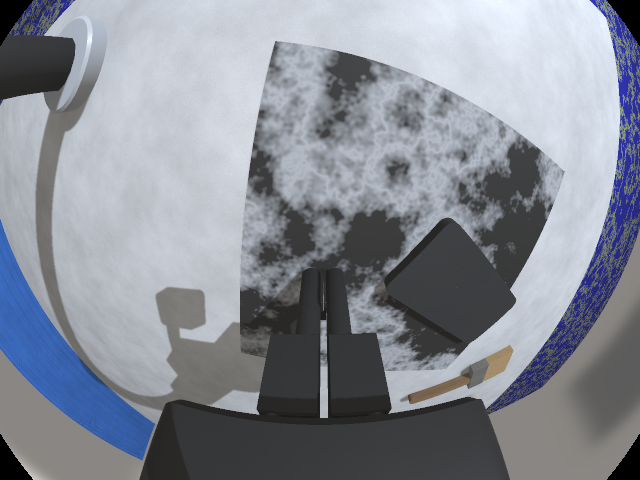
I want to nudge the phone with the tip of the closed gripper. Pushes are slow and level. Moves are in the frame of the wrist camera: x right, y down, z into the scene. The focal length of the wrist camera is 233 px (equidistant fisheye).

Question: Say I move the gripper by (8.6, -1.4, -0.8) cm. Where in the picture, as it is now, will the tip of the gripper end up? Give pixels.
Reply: (438, 256)

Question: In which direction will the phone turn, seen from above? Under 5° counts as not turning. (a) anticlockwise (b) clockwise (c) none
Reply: b
